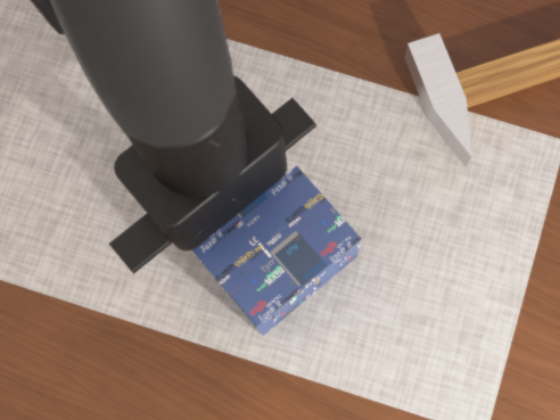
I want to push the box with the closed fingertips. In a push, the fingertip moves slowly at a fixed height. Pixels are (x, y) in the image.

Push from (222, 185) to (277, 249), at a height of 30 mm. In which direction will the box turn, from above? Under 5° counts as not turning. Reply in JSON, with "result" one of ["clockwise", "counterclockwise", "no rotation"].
{"result": "no rotation"}
